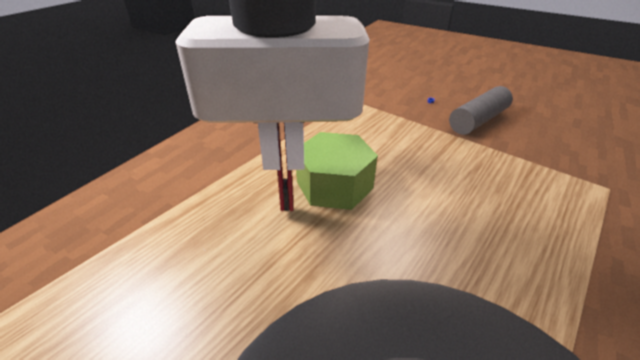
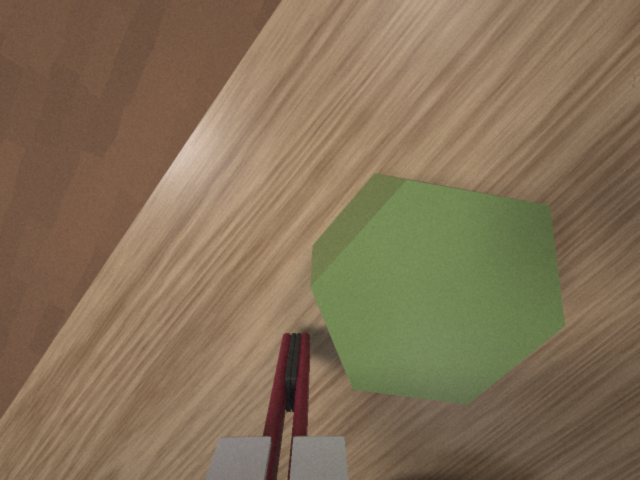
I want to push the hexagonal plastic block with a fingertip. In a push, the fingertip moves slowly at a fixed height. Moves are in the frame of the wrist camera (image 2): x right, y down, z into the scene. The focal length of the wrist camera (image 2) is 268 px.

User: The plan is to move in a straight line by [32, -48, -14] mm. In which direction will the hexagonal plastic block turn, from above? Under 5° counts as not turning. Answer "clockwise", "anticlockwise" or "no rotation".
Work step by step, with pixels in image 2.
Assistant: The push goes from [296, 347] to [369, 246].
In image 2, it goes mostly up.
The center of mass is at [416, 278]. Projected to the push's height, it's at [406, 266].
The push's line passes left of the center of mass.
Pushing up, left of the center of mass, turns it clockwise.
Answer: clockwise
